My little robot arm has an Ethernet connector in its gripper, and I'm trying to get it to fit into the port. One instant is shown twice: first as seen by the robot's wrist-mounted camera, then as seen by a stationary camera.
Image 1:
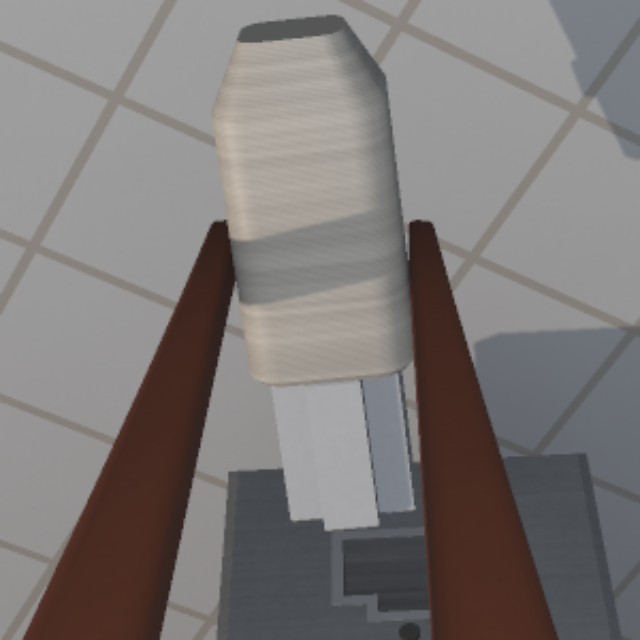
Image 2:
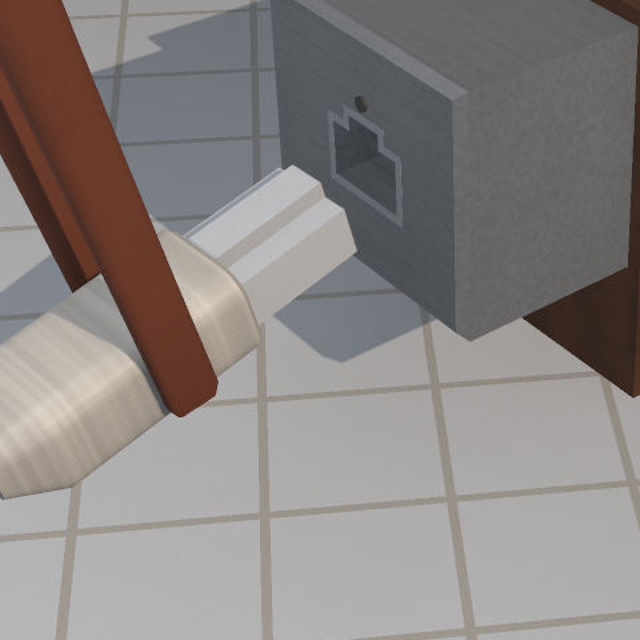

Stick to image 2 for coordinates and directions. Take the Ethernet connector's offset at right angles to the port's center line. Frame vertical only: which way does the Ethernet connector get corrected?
Toward the top

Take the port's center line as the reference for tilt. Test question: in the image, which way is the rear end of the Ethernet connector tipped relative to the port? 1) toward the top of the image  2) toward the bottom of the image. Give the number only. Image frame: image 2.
2

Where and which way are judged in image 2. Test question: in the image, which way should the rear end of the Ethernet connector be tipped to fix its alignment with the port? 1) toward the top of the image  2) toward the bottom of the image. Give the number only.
1

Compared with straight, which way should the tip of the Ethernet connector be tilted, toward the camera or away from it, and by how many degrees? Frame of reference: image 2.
Away from the camera, 6°

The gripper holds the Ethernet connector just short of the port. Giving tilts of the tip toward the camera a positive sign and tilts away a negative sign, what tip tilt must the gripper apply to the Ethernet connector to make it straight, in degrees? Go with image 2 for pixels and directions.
-6°

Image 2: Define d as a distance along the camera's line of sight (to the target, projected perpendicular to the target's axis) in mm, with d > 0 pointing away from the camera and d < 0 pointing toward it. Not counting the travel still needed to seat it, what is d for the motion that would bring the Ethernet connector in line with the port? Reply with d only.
4

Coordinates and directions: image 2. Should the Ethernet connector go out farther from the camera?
Yes
